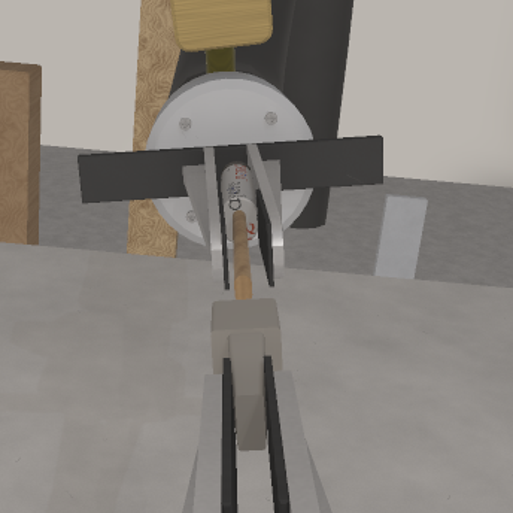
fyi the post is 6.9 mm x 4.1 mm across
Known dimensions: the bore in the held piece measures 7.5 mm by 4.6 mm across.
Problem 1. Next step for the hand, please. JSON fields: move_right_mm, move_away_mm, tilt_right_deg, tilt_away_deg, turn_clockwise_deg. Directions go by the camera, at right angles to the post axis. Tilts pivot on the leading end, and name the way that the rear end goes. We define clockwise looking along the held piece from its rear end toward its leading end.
{"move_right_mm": 0.0, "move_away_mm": 0.1, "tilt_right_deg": 0, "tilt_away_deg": 0, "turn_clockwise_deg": 0}
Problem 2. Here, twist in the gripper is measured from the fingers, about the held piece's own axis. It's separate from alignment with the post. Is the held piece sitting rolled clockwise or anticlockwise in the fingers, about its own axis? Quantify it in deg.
0 deg
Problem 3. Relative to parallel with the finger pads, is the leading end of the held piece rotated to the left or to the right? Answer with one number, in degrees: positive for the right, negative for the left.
0
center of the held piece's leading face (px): (245, 335)
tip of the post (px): (243, 289)
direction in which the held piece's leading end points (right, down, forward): [0.02, -0.26, 0.96]
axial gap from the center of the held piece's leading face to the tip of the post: 28 mm
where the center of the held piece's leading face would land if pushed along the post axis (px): (243, 289)
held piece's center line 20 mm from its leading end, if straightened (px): (248, 378)
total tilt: 0 deg
